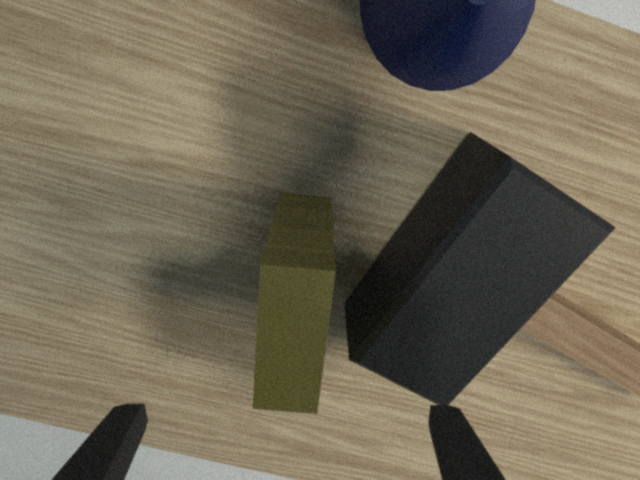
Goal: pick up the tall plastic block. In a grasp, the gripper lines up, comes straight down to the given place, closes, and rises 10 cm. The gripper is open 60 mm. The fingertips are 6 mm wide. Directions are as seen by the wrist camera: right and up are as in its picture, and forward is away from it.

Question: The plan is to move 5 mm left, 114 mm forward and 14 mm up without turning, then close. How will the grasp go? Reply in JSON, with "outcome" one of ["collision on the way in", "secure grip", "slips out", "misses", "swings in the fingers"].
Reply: {"outcome": "secure grip"}
